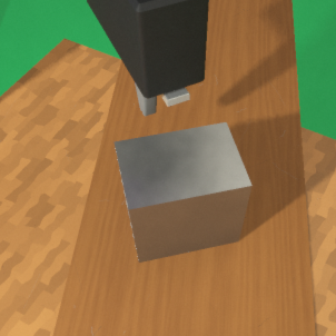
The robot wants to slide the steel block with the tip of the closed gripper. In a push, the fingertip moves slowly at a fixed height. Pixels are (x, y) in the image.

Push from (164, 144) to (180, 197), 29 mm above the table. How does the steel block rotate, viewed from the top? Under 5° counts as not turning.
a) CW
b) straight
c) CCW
b
